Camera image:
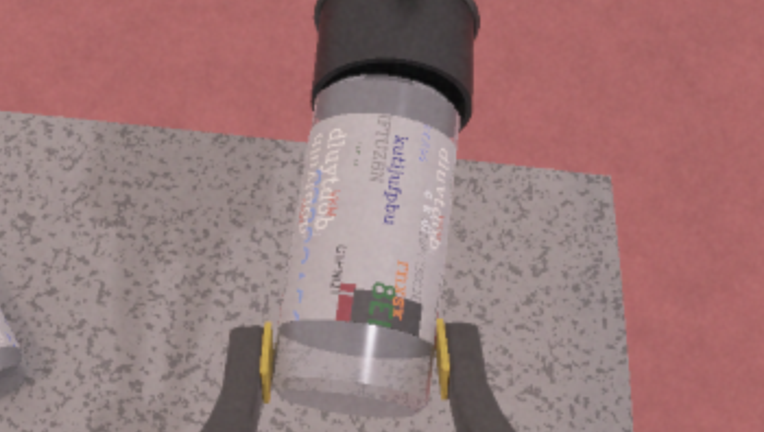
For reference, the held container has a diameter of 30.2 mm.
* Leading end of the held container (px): (388, 105)
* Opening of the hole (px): (391, 107)
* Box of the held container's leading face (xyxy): [326, 75, 450, 132]
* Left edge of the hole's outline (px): (317, 102)
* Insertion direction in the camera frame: [0.06, -0.87, 0.50]
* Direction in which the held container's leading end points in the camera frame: [0.13, -0.92, 0.37]
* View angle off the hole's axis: 55.9 degrees
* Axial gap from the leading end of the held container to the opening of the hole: 2 mm
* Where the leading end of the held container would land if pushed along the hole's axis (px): (388, 96)
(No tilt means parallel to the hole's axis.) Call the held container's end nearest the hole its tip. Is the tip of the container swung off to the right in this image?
Yes.
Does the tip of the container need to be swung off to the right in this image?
No.
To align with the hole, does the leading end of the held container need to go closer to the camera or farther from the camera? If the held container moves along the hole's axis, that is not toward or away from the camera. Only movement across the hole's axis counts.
Farther
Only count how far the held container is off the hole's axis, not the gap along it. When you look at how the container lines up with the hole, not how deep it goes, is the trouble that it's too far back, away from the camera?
No
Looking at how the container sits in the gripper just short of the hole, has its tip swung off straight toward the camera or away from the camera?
Its tip has swung 8.1° toward the camera.
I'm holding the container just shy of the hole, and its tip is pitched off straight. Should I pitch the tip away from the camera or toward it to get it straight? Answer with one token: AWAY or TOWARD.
AWAY
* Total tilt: 8.9 degrees
